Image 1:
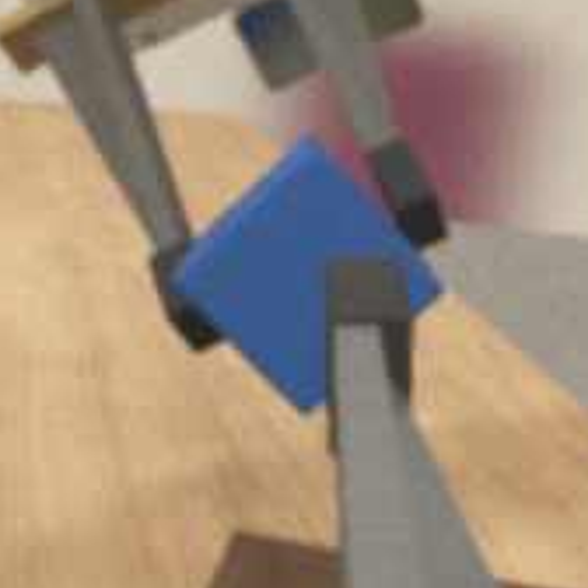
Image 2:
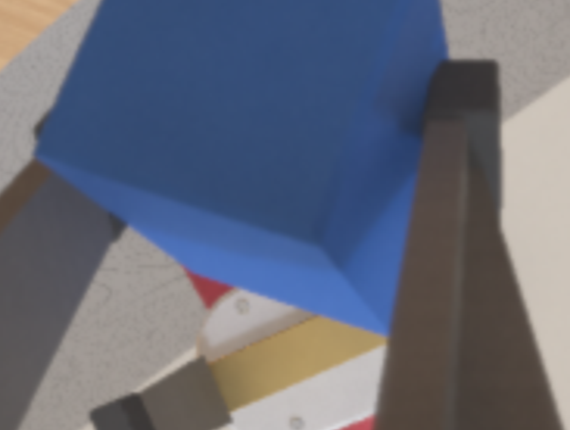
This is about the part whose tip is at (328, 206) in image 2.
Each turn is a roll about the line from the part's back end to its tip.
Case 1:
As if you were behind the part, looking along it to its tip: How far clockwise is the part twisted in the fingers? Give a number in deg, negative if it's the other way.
+18

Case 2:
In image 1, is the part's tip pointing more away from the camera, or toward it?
toward

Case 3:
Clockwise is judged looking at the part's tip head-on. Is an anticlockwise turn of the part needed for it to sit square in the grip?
no

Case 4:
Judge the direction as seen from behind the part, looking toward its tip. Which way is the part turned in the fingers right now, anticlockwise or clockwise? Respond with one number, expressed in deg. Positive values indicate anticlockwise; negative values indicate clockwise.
-18
